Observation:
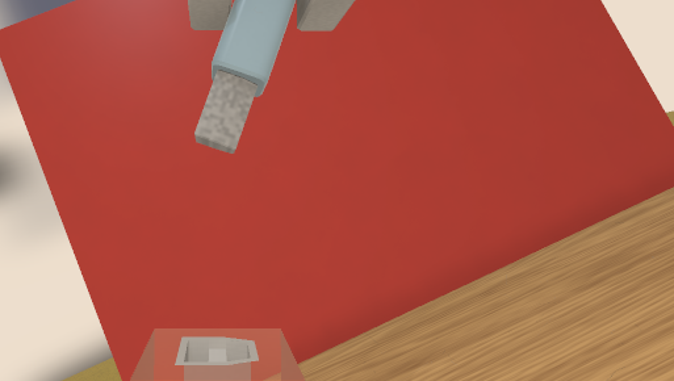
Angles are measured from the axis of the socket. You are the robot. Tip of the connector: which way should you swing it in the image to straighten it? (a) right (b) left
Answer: a

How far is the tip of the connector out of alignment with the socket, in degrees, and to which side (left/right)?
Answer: 19 degrees, left

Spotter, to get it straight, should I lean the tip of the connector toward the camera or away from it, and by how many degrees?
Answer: Away from the camera, 2°

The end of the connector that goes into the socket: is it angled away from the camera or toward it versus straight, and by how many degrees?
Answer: Toward the camera, 2°

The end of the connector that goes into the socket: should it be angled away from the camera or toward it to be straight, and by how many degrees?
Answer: Away from the camera, 2°

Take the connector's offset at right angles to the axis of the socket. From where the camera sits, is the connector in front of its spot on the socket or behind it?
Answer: behind

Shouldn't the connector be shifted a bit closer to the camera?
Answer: Yes
